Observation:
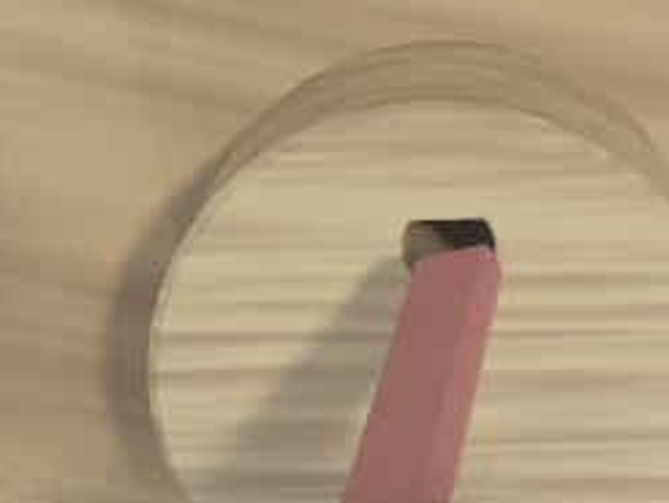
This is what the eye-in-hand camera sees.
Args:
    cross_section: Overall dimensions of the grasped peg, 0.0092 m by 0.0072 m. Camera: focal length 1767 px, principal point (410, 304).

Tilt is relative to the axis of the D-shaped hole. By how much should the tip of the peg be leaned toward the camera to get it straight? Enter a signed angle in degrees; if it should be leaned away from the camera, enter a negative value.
-15°
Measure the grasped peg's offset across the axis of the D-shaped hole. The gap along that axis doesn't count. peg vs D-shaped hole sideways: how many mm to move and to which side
1.3 mm, left
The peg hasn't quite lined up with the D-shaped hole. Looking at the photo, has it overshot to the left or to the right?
It has overshot to the right.
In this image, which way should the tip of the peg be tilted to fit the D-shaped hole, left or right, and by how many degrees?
Left, 6 degrees
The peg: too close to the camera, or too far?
Too close
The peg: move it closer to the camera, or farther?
Farther
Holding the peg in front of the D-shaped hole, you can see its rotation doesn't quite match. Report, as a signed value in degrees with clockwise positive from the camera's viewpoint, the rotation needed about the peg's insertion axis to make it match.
+16 degrees
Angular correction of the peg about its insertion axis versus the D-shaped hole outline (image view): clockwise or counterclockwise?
clockwise
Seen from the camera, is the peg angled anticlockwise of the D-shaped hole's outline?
Yes
